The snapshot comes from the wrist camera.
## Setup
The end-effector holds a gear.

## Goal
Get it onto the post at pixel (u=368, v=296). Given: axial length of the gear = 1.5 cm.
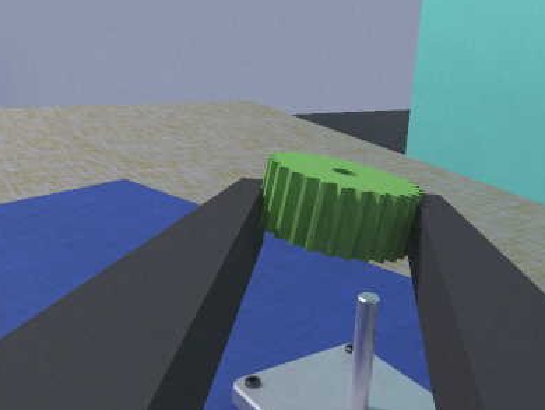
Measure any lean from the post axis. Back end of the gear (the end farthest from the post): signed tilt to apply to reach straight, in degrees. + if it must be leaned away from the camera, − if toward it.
-5°
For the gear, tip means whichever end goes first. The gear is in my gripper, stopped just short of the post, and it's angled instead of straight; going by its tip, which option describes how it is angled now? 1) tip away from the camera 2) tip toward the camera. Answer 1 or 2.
2
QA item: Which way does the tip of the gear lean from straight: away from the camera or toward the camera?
The tip leans 5° toward the camera.
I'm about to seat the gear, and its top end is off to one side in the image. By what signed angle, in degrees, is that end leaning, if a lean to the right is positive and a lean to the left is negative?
8°
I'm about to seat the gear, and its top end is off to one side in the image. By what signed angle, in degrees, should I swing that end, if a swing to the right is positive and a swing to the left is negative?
-8°
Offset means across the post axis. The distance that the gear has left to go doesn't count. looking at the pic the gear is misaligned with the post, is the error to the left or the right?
to the left
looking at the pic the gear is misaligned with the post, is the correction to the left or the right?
to the right
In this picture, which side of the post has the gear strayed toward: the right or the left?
It has strayed toward the left.
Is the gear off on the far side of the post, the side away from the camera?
No
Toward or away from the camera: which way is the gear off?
Toward the camera
